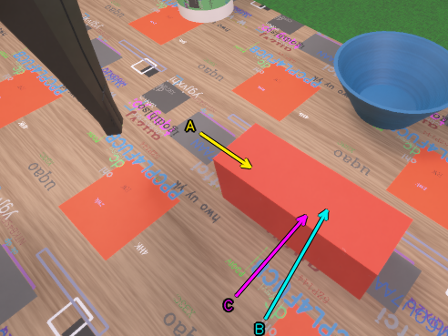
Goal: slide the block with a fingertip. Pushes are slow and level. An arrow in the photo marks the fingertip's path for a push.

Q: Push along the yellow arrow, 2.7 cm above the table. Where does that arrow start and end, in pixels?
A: From (201, 133) to (249, 166)

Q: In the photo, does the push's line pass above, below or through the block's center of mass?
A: Through it

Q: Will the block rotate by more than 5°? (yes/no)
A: no
